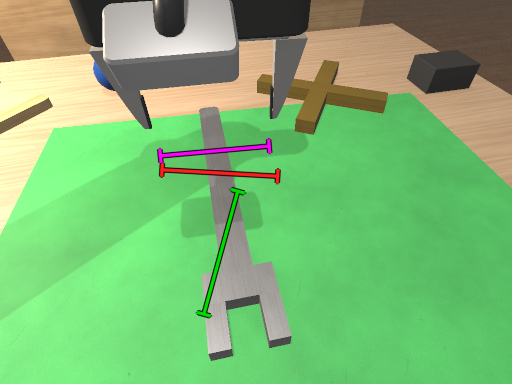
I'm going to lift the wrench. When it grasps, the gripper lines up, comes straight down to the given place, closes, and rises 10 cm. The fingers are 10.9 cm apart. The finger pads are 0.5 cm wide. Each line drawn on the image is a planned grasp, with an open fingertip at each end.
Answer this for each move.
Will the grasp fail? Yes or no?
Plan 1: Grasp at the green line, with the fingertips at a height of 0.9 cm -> Yes
